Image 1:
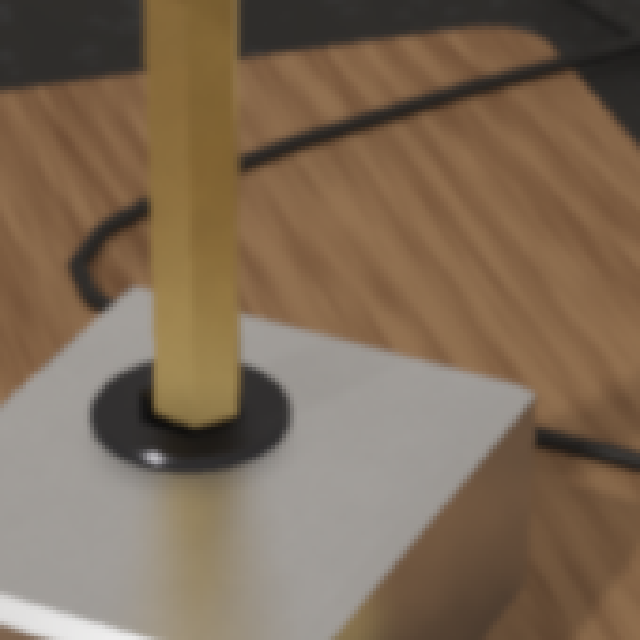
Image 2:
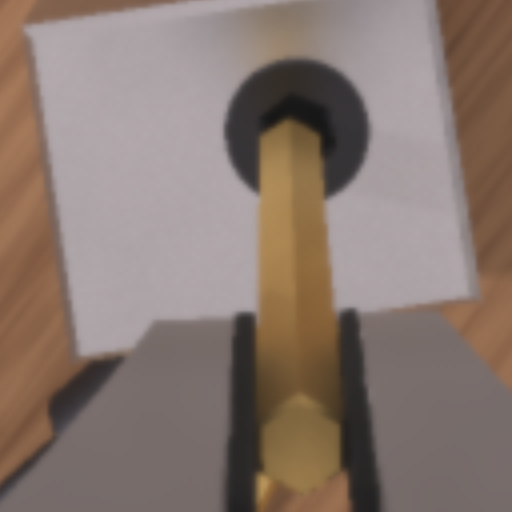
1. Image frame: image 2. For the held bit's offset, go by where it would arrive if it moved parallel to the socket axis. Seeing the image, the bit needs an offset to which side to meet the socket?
The right

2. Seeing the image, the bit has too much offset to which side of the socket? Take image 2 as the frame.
The left

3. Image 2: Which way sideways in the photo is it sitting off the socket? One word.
left

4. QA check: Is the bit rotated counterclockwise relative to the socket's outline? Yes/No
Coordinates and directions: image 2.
No

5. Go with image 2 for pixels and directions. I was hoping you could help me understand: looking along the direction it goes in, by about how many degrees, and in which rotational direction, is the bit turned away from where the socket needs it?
6° clockwise

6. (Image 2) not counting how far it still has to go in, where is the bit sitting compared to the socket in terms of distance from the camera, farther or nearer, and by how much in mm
farther, 1.6 mm

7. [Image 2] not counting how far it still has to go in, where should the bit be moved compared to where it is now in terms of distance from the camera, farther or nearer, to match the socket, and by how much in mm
nearer, 1.6 mm
